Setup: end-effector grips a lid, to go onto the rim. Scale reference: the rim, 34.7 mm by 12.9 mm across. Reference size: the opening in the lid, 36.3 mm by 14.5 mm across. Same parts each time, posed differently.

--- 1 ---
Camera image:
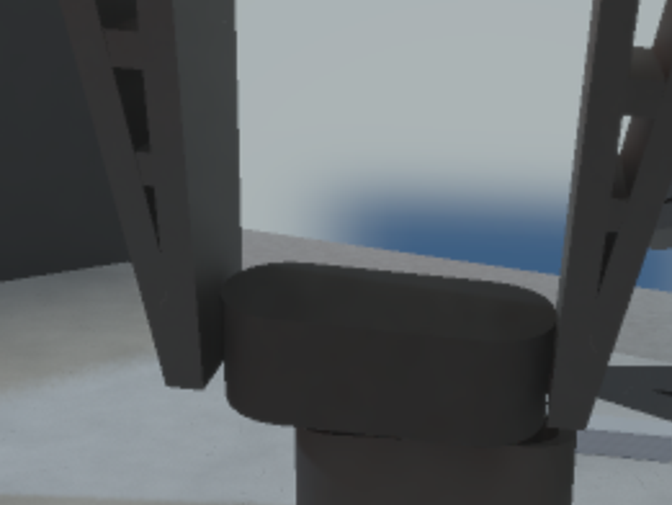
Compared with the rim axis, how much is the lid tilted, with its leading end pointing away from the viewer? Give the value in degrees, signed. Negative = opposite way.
11.6
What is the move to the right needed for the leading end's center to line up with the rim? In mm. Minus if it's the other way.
6.1
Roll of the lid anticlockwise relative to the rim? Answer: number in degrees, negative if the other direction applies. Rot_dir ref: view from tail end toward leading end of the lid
0.0
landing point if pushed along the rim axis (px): (386, 424)
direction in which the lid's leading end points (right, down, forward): [-0.08, 0.88, 0.46]

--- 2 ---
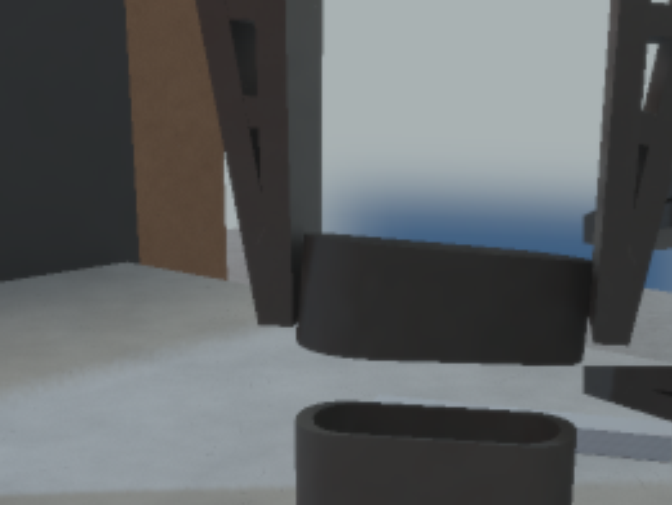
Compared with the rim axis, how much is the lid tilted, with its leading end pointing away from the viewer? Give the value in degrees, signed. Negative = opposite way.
-6.4
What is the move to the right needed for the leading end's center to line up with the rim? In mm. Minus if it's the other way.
-0.8
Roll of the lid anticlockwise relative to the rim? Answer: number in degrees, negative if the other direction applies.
27.5
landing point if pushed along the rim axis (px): (442, 401)
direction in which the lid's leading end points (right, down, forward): [-0.11, 0.98, 0.16]

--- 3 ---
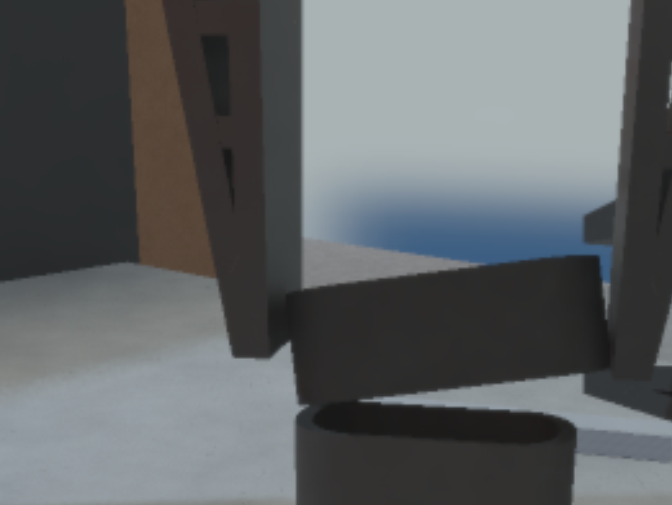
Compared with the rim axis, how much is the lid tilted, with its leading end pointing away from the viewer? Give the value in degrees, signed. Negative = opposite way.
-16.1
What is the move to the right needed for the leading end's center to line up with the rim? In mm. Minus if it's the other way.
-2.2
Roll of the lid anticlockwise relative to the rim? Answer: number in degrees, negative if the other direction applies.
0.0
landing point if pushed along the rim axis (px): (453, 423)
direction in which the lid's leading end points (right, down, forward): [0.12, 0.99, 0.01]

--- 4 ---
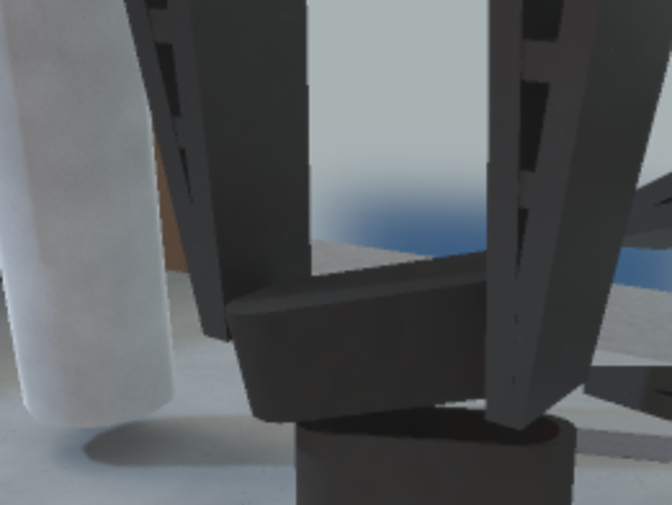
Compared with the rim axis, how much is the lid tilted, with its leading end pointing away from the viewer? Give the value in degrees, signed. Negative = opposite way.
1.3
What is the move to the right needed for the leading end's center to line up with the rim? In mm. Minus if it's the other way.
4.0
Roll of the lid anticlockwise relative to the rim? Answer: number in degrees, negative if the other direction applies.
-2.8
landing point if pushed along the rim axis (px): (404, 420)
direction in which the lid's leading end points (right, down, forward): [0.17, 0.94, 0.31]
